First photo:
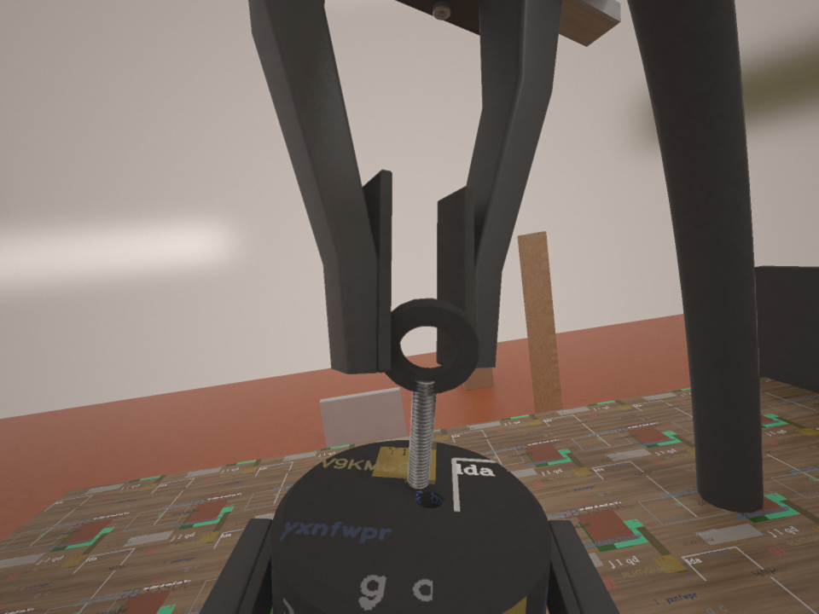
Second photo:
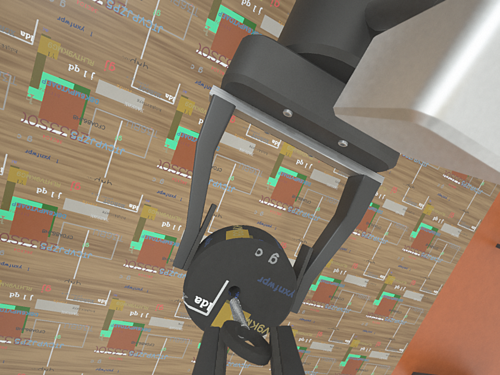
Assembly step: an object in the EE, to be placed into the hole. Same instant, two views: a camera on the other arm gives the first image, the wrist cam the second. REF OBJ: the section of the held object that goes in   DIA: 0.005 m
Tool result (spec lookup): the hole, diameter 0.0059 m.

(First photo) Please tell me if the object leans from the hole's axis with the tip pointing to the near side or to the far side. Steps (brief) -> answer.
If it were straight, the object would be seen about 58° from end-on
It's seen about 43° from end-on
Its tail end leans 58 - 43 = 15° to the near side, so its tip points to the far side
Final answer: far side
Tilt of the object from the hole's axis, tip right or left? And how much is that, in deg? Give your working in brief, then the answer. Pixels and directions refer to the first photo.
Tip at (418, 481)
30 mm back along its center line: (426, 368)
If it were straight, that would be at (421, 352)
The difference has a component of 5.1 px right
At about 4.85 px/mm, that's 5.1 / 4.85 = 1.1 mm
Its tail end leans asin(1.1 / 30) = 2° that way, so its tip points left
Final answer: left, 2°
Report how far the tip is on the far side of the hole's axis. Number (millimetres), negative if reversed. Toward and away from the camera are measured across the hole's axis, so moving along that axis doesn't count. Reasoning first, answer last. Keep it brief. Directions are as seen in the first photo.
The first photo: tip at (418, 481), hole at (429, 498)
The second photo: tip at (234, 302), hole at (234, 291)
Let g be the gap along the axis, d the offset away from the first photo's camera, and s the offset to the right in the first photo
s ≈ -2.5 mm
In the first photo it looks 3.4 mm out along the axis: 0.83 g + 0.56 d + 0.01 s = 3.4
In the second photo it looks -0.2 mm across the axis (right is positive): -0.51 d - 0.86 s = -0.2
Solving: g = 1.0 mm, d = 4.6 mm
Final answer: 4.6
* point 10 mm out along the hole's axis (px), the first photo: (430, 455)
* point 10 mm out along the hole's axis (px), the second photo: (235, 304)
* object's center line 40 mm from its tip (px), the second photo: (248, 349)
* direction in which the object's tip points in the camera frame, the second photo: [-0.19, 0.08, 0.98]
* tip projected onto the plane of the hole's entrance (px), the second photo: (234, 301)
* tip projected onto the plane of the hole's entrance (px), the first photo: (418, 485)
